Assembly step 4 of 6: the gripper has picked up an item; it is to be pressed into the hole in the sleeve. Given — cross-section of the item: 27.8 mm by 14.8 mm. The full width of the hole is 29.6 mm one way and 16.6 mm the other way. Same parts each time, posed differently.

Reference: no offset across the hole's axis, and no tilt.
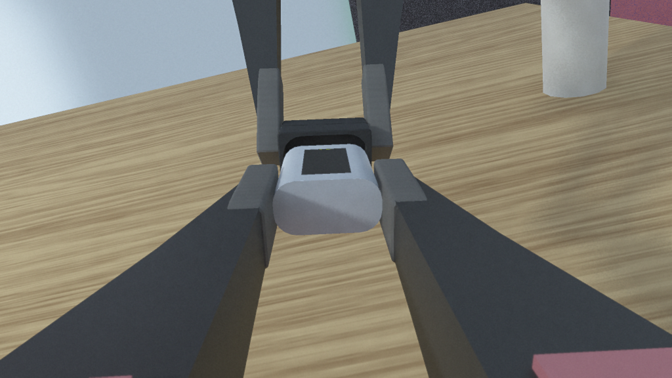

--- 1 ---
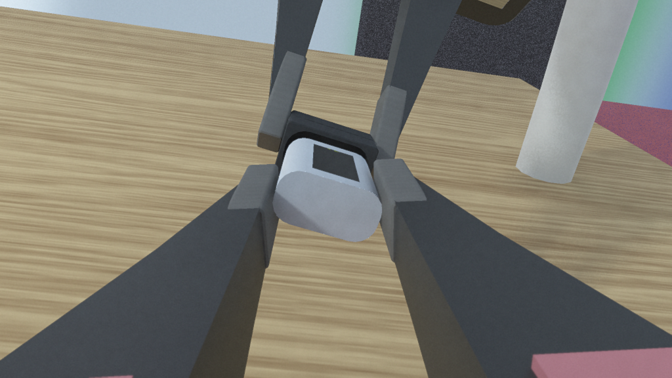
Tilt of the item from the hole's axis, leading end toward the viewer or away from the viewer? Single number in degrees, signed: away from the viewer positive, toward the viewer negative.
0
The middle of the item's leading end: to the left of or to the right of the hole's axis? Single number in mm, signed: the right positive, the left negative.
0
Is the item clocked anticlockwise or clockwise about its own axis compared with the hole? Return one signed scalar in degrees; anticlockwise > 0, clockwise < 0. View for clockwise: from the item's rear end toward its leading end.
0
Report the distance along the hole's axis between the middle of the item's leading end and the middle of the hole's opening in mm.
7 mm

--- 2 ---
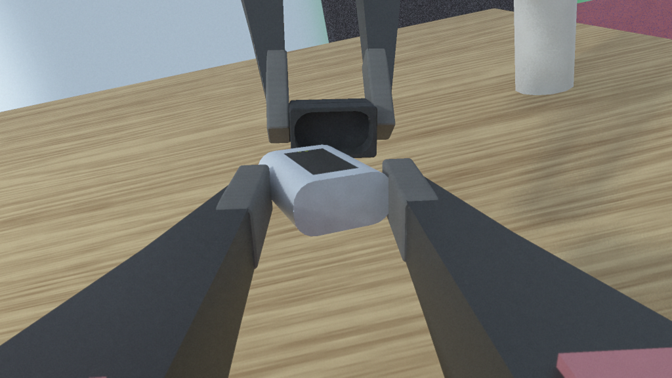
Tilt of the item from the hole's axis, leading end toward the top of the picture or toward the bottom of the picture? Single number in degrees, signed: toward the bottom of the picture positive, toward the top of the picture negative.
1
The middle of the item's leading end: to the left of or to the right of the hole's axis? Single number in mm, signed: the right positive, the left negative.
-14
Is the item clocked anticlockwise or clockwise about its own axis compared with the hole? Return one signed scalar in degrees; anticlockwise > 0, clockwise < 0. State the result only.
1
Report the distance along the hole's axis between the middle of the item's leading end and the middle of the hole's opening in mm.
Hard to tell from nearly end-on: roughly 13 to 31 mm. A look from the side would help.

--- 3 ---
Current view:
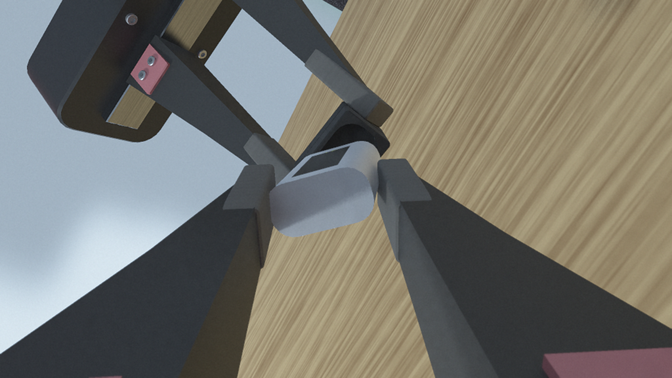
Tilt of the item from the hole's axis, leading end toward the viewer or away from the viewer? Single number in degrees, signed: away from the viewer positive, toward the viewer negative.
4
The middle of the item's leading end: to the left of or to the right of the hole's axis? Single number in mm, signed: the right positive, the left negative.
0
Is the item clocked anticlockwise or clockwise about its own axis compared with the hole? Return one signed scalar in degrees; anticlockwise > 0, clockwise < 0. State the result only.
-34
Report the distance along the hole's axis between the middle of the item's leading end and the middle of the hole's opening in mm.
8 mm

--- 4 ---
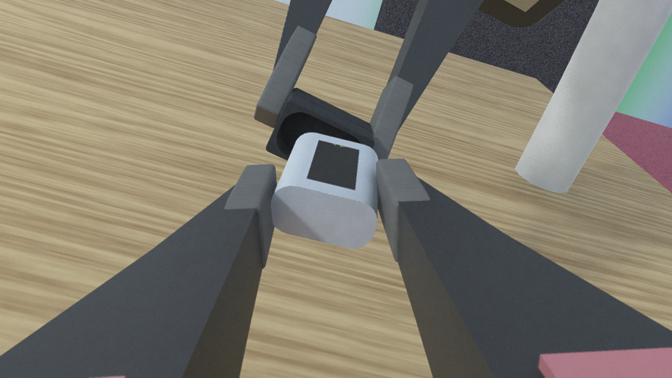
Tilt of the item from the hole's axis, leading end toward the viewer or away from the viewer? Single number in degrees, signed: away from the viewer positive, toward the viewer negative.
-6
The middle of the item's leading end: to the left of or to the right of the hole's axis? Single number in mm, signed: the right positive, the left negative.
6
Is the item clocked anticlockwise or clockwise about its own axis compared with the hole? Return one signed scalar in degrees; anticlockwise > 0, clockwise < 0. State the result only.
13
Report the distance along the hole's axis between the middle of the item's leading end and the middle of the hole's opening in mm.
7 mm

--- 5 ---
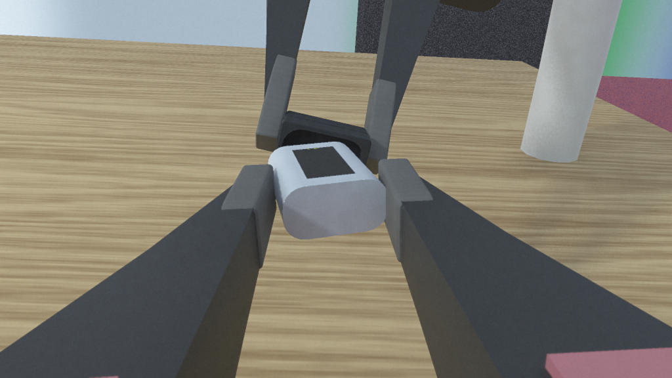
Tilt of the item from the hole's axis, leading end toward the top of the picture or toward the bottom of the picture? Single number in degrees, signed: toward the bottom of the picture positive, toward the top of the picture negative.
-2
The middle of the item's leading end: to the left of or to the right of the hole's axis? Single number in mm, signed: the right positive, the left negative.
-4
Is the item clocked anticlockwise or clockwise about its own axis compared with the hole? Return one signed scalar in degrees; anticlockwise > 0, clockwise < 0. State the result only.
15
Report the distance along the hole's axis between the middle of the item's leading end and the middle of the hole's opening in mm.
15 mm

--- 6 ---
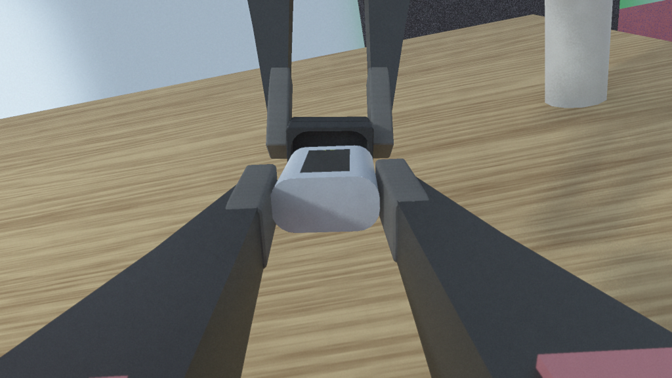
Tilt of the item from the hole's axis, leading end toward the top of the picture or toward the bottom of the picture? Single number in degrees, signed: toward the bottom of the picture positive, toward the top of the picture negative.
1
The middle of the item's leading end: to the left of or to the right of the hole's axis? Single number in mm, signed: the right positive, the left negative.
0
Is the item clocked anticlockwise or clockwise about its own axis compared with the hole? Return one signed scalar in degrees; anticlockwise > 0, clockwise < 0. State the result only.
2
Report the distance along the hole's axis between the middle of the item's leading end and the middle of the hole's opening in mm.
Hard to tell from nearly end-on: roughly 12 to 30 mm. A look from the side would help.

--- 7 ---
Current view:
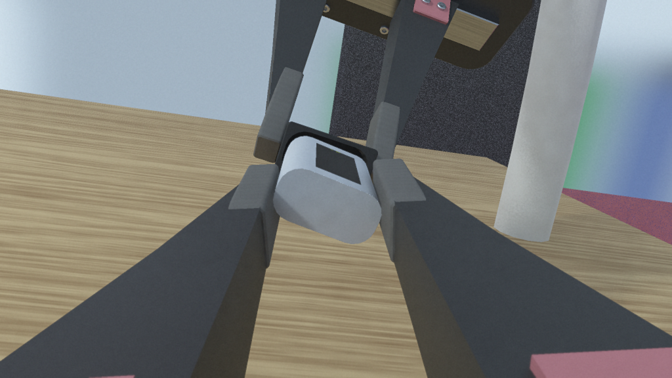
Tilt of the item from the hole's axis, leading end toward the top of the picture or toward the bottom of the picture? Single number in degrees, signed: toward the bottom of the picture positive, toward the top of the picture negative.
-11
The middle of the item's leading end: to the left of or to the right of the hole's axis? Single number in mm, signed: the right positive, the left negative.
0
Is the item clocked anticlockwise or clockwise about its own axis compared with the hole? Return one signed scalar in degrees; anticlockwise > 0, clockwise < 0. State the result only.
-4
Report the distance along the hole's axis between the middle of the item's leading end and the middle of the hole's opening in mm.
Hard to tell from nearly end-on: roughly 0 to 13 mm. A look from the side would help.
